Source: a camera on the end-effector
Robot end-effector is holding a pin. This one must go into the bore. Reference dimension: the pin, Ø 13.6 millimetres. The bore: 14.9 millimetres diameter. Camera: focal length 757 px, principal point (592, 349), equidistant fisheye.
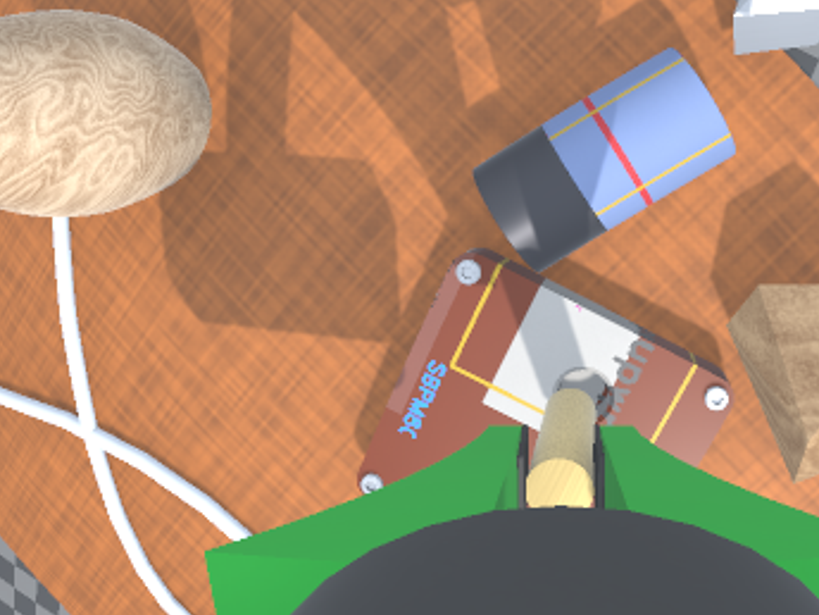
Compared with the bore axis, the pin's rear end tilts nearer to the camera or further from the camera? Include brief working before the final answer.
If it were straight, the pin would be seen about 18° from end-on
It's seen about 16° from end-on
Its rear end leans 18 - 16 = 2° nearer to the camera, so its tip points further from the camera
Answer: nearer

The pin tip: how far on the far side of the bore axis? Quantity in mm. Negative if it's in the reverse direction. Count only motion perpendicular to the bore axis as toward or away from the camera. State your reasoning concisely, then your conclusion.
Tip at (570, 412), bore at (583, 397)
Gap along the axis ≈ 8.4 mm
Pushed straight in, it lands at (572, 403)
Its miss has a component of 8.1 px further from the camera
Scale that way ≈ 3.45 px/mm
Offset = 8.1 / 3.45 = 2.3 mm
Answer: +2.3
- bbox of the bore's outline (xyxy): [556, 371, 609, 422]
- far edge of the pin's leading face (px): (566, 436)
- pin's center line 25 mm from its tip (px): (566, 442)
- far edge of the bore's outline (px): (578, 422)
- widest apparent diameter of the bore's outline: 53 px
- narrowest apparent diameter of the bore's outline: 51 px
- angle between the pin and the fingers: 3°
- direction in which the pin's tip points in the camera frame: [0.01, -0.20, 0.98]
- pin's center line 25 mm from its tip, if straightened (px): (564, 445)
